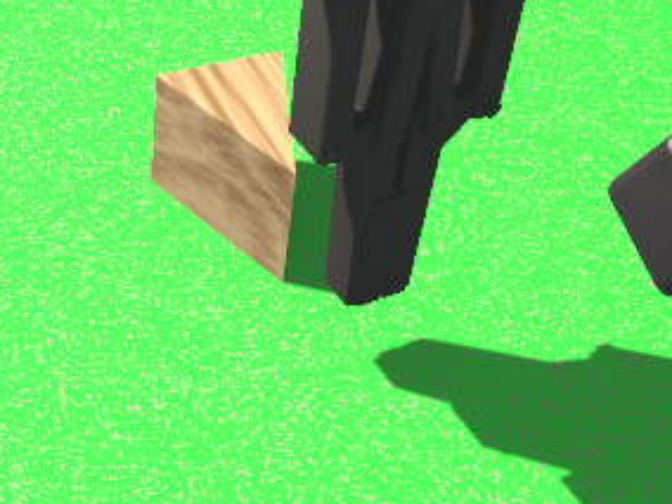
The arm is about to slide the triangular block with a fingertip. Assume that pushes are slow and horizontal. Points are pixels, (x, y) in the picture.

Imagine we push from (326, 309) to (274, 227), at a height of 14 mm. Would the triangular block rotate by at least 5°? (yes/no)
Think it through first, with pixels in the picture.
In the picture, it goes mostly up.
The center of mass is at (238, 152). Projected to the push's height, it's at (236, 169).
The push's line passes through the center of mass.
Pushing up, through the center of mass, slides it with almost no turn.
Answer: no
